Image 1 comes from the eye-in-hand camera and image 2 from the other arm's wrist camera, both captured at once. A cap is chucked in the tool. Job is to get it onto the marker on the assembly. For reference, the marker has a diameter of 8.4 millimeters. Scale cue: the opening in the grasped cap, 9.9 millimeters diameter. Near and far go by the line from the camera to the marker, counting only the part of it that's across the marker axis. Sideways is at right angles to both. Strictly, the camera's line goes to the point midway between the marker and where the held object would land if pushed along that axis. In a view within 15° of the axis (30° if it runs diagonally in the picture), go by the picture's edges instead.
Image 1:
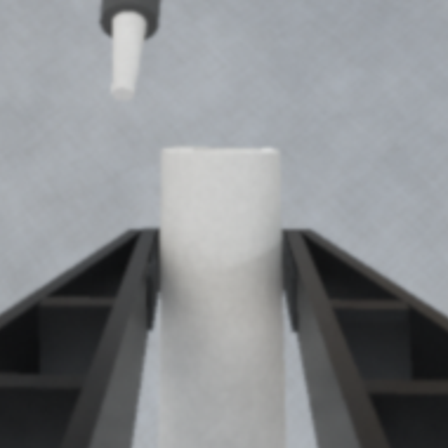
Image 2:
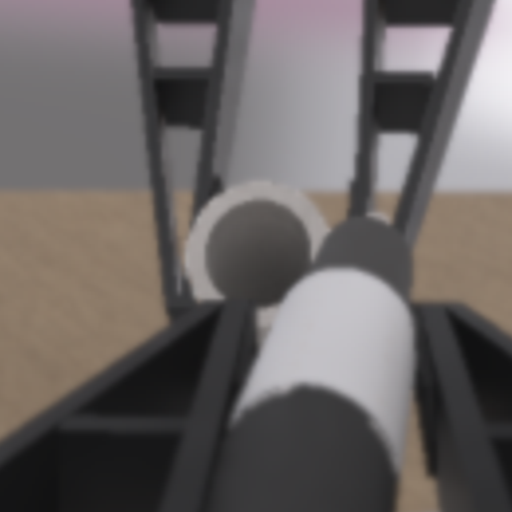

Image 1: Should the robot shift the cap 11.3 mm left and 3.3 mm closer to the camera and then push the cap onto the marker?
No. Swing the cap's tail end 33.3 degrees closer to the camera, pivoting on its leading end. Then make that move, and push it straight on.
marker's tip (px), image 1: [123, 94]
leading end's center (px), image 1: [220, 148]
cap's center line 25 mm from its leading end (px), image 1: [221, 391]
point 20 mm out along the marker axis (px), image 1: [108, 262]
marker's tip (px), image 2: [375, 226]
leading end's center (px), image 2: [257, 252]
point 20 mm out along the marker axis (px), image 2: [390, 171]
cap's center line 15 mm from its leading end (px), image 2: [280, 300]
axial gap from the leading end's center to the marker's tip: 4.7 mm
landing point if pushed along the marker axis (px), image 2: [249, 269]
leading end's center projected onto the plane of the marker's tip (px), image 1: [219, 114]
